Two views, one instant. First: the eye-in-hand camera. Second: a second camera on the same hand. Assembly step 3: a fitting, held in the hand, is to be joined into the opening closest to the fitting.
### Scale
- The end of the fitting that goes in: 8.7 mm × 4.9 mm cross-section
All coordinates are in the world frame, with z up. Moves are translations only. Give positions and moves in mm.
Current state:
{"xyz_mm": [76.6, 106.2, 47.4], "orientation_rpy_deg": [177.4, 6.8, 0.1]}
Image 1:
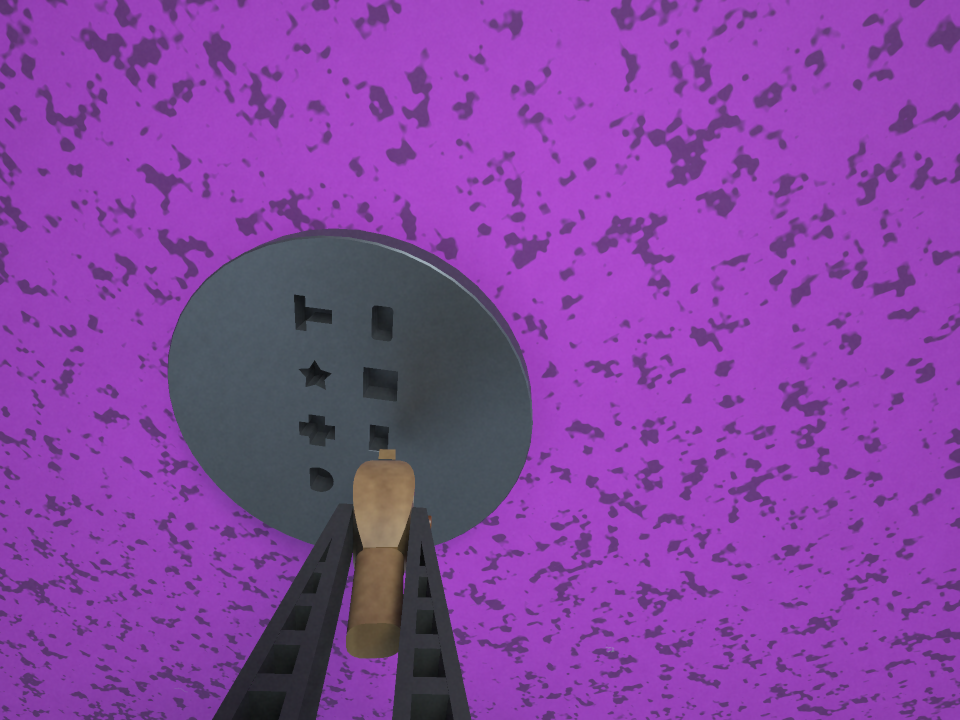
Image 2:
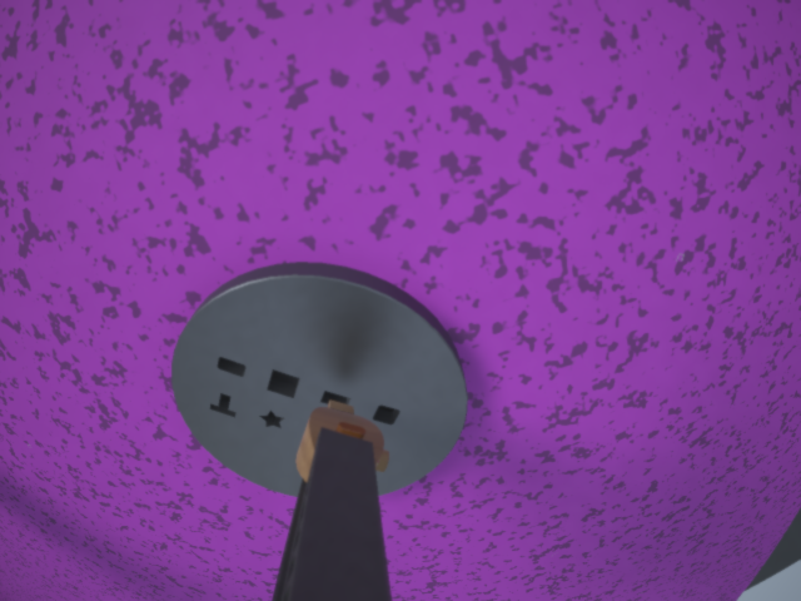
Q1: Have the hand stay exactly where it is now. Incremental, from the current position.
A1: [0.0, 0.0, 0.0]

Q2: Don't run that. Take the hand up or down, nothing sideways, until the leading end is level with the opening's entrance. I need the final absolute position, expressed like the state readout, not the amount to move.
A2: [76.6, 106.2, 38.6]
